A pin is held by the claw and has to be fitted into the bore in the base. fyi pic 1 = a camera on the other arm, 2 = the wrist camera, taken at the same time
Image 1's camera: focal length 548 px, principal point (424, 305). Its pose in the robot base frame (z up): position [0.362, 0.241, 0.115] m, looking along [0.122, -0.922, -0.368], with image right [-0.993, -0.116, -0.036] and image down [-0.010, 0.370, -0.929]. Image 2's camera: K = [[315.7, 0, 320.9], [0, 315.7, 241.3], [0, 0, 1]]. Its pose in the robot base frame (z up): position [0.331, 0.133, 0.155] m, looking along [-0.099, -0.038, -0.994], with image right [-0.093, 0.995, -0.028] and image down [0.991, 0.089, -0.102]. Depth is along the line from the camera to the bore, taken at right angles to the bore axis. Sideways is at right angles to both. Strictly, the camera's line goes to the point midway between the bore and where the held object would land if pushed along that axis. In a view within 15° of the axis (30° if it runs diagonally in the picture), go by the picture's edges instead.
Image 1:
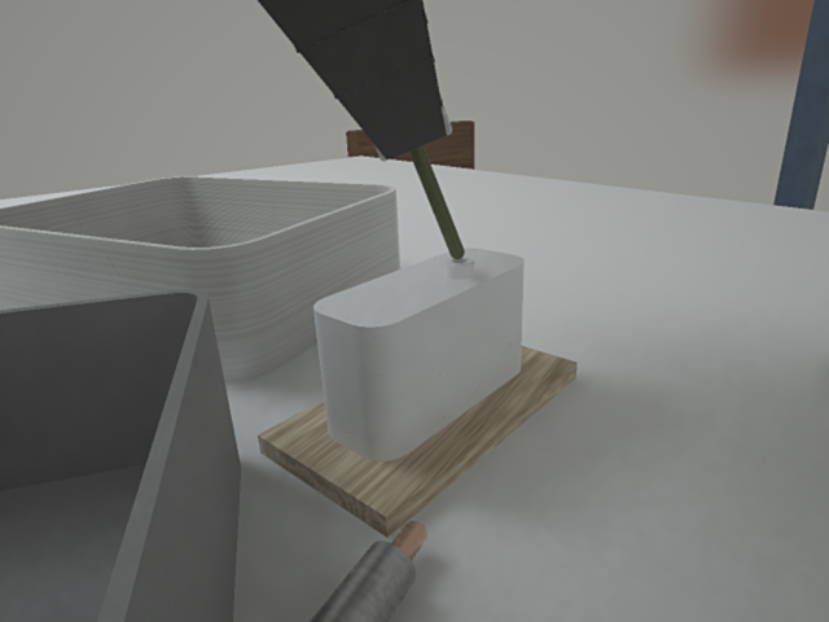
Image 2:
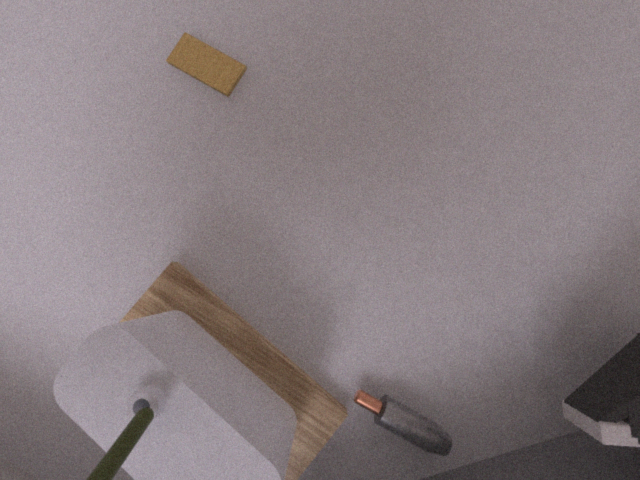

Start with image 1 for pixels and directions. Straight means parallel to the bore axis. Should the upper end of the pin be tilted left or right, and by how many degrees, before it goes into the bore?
Right, 20 degrees

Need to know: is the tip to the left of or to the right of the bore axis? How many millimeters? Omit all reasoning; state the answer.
0 mm

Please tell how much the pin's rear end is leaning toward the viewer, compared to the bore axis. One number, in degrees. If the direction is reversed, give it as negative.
1

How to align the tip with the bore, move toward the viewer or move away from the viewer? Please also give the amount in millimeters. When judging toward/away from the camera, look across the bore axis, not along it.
Away, 3 mm
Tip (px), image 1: (459, 258)
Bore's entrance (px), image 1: (459, 260)
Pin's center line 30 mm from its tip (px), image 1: (420, 160)
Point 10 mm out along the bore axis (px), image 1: (459, 227)
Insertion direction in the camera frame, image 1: [0.04, 0.93, 0.37]
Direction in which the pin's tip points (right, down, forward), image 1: [0.38, 0.86, 0.34]
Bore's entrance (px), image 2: (141, 407)
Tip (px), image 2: (149, 410)
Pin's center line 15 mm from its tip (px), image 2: (111, 462)
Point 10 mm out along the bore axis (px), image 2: (116, 425)
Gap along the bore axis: 2 mm
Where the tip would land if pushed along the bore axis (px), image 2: (152, 407)
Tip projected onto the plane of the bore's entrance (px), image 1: (459, 263)
